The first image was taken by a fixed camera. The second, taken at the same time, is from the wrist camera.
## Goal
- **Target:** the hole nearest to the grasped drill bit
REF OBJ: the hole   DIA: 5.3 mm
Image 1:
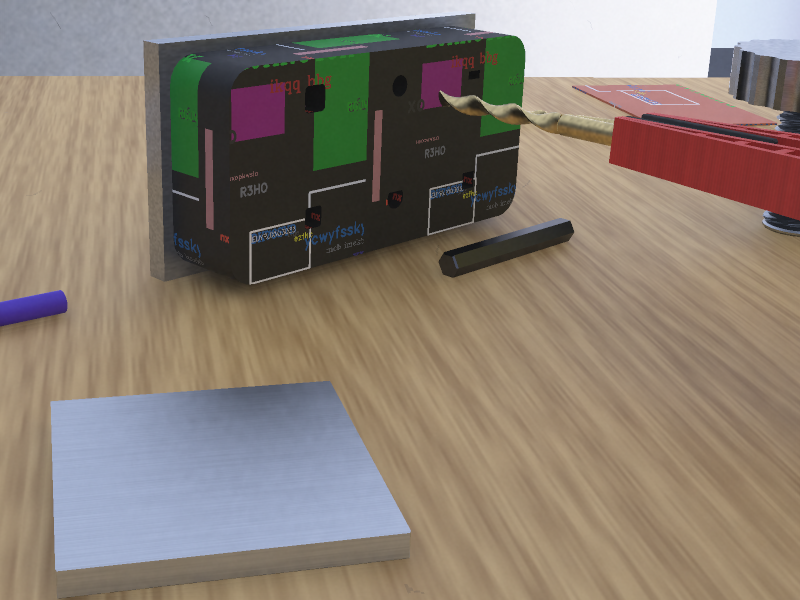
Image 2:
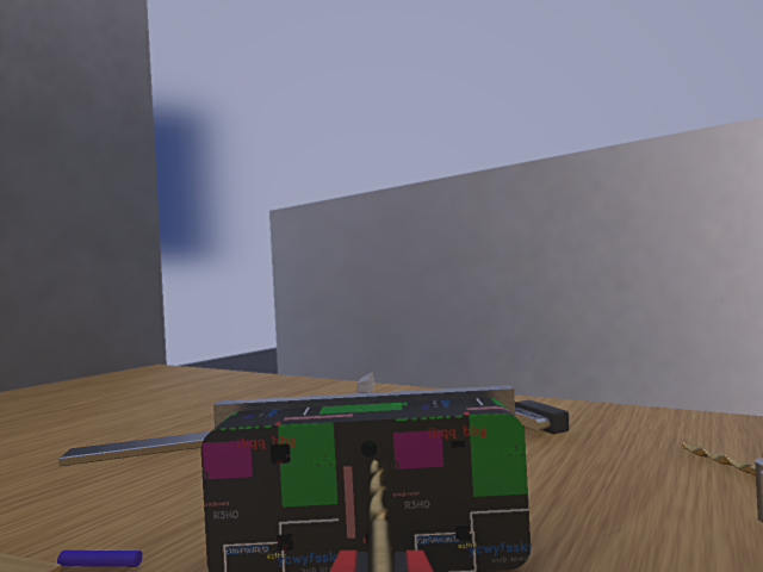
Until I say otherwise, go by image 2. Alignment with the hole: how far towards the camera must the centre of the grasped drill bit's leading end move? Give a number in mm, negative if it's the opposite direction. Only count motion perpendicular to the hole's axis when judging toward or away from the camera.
+1
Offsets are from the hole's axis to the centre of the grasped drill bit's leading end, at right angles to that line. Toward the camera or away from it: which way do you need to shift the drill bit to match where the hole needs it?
Toward
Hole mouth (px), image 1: x=399, y=85
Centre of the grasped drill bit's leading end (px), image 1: x=442, y=98
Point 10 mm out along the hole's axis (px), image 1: x=429, y=92
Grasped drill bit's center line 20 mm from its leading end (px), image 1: x=507, y=112
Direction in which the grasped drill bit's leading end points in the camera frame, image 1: [-0.74, -0.26, 0.62]
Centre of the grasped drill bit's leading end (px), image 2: x=378, y=467
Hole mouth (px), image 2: x=369, y=449
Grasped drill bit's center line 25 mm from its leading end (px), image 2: x=379, y=506
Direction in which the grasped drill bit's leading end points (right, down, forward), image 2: [-0.02, -0.01, 1.00]
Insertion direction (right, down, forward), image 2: [0.00, 0.00, 1.00]
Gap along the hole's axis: 12 mm
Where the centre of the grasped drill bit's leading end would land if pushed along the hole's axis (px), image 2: x=378, y=453
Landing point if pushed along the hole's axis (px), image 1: x=407, y=91
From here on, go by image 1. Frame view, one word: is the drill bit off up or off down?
down
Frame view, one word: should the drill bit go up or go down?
up
